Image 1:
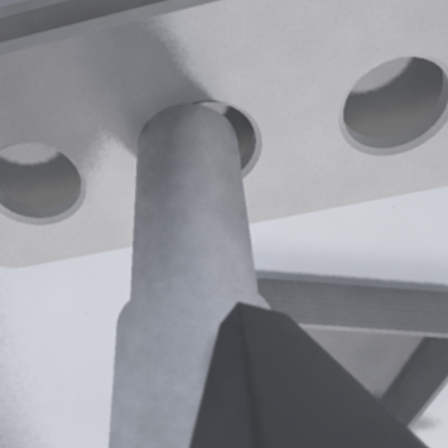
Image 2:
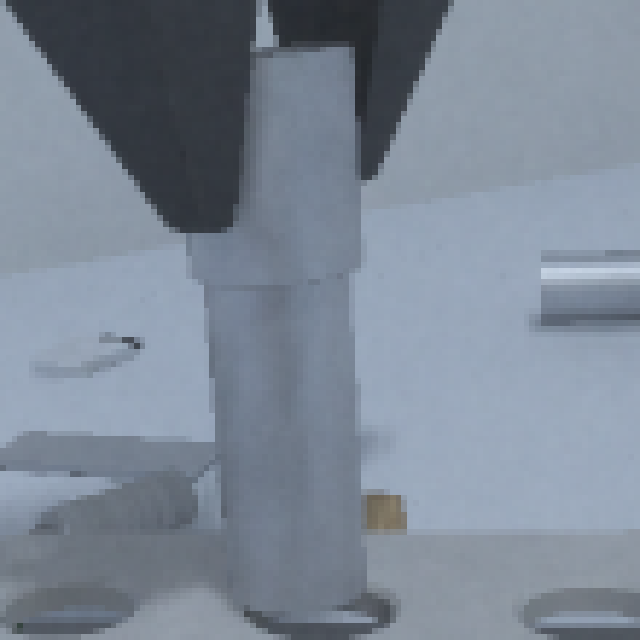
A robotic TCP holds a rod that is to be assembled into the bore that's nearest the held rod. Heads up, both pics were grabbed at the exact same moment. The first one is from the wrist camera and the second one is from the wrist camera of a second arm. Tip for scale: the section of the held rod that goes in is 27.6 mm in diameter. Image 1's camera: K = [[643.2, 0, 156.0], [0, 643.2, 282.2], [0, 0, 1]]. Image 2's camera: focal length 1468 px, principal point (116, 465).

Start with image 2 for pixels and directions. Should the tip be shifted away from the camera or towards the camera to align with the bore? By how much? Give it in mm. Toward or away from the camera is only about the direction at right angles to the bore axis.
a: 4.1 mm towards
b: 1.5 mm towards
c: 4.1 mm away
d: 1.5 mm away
a
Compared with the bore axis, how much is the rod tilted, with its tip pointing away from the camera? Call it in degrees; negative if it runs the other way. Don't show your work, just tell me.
-1
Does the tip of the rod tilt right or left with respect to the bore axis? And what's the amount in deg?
1° right
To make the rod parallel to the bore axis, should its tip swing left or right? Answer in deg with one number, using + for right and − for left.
-1
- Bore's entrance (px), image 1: (206, 149)
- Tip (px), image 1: (187, 148)
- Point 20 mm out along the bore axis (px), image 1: (212, 194)
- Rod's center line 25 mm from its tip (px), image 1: (189, 206)
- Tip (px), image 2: (297, 586)
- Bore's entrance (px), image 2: (322, 607)
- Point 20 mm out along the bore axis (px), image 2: (318, 512)
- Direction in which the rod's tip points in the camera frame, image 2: [0.10, 0.95, 0.30]
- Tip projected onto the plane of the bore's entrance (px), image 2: (298, 599)
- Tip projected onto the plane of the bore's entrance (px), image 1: (186, 142)
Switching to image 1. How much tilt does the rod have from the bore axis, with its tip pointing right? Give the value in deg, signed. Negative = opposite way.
1
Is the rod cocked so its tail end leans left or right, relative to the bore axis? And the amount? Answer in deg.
1° left
